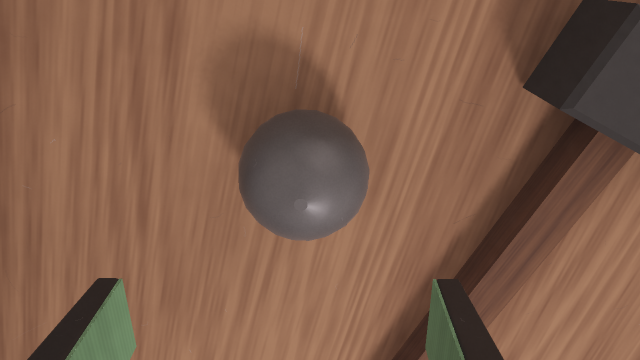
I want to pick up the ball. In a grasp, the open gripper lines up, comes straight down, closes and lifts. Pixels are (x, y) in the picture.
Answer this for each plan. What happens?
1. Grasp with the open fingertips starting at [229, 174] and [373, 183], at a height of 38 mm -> It's held firmly, and lifts cleanly.
